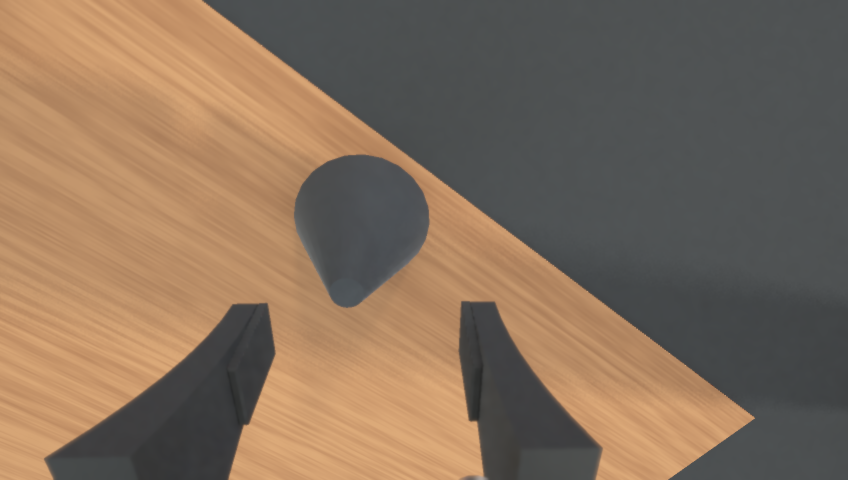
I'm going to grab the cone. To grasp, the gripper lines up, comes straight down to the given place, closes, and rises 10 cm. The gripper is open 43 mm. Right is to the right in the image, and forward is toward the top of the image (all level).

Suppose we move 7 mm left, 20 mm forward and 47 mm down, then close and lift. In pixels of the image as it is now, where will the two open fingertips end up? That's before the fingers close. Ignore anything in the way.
(279, 179) and (423, 179)

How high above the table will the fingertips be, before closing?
35 mm

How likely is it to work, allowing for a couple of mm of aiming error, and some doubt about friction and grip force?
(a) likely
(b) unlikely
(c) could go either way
b
